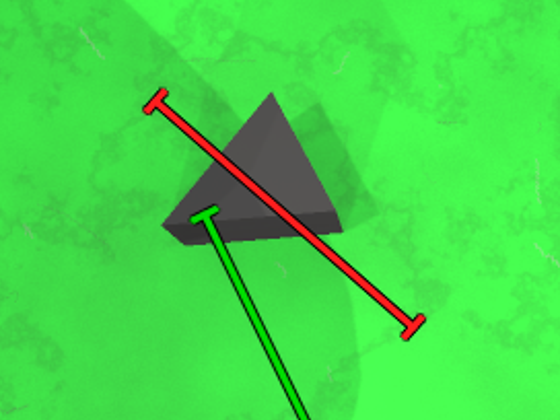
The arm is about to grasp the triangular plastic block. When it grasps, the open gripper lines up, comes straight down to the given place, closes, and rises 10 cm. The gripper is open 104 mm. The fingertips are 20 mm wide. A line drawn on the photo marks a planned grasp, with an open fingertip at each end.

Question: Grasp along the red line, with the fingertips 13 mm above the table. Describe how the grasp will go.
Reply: It's held firmly, and lifts cleanly.
